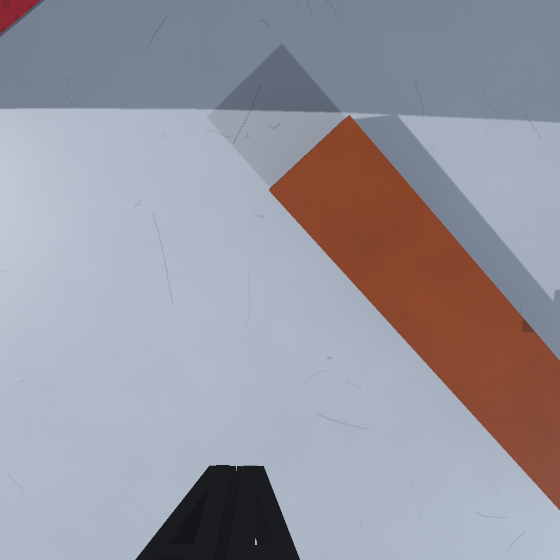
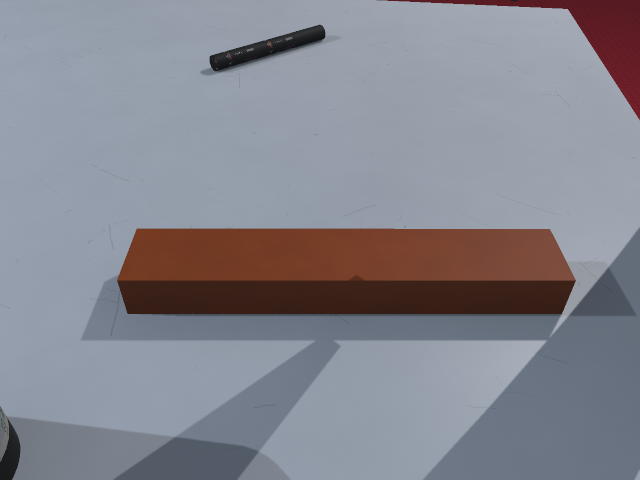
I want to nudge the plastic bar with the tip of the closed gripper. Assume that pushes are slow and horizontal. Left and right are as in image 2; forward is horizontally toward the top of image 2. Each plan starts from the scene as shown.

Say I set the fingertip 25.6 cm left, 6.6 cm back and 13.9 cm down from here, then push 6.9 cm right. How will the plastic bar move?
It slides along with almost no turn.

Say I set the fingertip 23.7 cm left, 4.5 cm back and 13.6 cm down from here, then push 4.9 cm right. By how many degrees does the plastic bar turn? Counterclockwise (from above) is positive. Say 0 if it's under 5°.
0

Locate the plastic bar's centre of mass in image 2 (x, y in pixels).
(344, 270)

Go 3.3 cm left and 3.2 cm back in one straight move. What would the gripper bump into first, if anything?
Nothing
